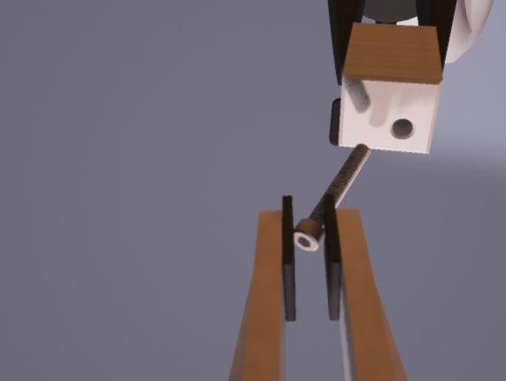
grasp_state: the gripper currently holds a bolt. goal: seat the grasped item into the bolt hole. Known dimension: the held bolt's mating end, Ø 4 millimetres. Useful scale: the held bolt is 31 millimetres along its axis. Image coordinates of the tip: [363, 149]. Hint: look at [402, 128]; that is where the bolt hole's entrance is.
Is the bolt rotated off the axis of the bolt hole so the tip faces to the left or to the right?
Right
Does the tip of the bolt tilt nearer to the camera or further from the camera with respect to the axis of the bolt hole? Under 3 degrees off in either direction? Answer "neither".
Nearer
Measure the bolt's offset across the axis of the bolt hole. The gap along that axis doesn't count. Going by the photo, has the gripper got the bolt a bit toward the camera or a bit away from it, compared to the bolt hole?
A bit away from the camera, 2.0 mm.
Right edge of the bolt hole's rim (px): [413, 129]
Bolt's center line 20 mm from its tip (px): [326, 206]
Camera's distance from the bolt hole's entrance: 12.8 cm
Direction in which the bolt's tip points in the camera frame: [0.49, -0.67, 0.56]
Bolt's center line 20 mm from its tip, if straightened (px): [357, 202]
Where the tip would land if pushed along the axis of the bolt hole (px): [364, 134]
